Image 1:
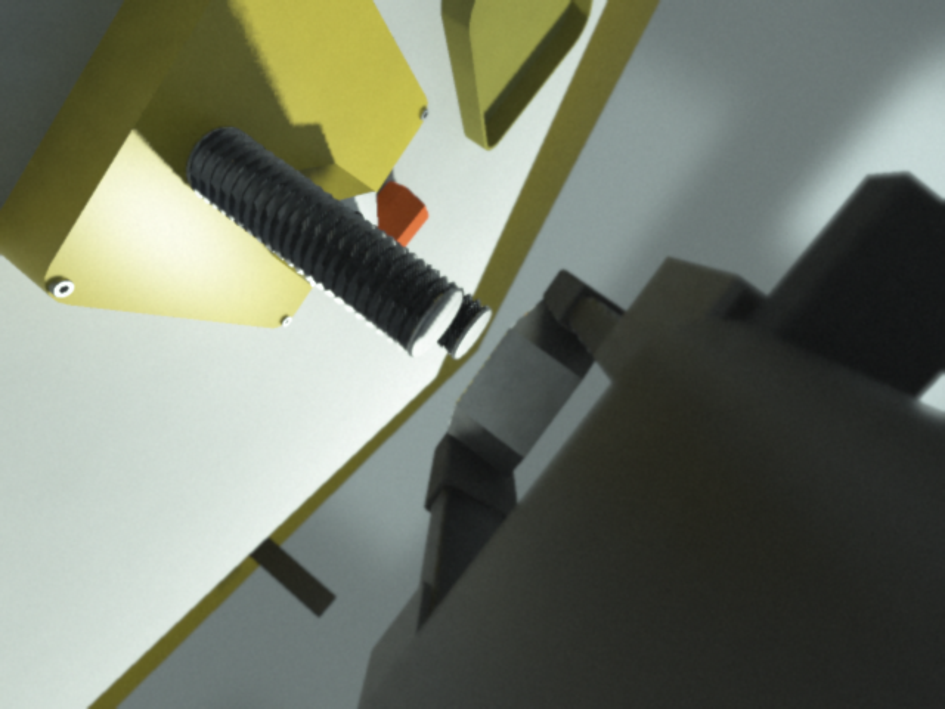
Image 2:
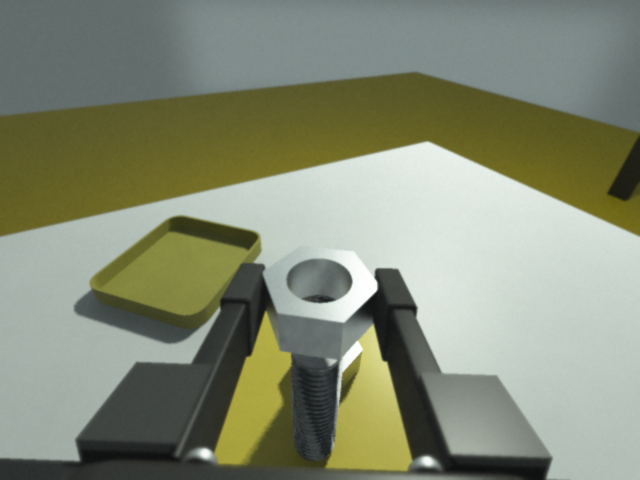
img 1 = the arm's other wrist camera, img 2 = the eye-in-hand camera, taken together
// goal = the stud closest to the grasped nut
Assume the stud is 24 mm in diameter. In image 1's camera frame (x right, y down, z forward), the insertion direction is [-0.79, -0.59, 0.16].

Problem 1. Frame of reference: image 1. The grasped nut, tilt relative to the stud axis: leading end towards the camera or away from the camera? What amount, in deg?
0 degrees

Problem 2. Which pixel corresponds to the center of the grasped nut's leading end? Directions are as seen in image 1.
(494, 365)

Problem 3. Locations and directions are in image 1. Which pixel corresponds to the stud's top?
(438, 324)

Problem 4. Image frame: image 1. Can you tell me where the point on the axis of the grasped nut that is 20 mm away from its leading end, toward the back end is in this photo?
(555, 410)

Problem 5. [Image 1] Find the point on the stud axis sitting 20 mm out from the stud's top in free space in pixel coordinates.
(496, 367)

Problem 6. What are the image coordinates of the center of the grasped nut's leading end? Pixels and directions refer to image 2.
(318, 316)

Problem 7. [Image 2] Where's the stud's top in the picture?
(317, 346)

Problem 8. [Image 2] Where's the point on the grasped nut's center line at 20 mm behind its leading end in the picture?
(319, 279)

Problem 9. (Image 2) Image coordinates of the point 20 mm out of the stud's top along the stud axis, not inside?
(318, 315)

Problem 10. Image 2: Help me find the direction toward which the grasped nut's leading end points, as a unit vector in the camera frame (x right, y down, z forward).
[-0.02, 0.81, 0.58]

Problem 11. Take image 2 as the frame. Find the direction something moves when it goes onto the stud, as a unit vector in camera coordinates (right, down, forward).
[-0.03, 0.81, 0.58]

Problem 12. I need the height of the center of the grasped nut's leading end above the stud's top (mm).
19 mm

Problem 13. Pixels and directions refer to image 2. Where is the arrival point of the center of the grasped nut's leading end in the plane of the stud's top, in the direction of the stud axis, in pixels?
(317, 346)

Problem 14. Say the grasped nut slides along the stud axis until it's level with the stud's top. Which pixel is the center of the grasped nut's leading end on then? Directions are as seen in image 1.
(438, 324)
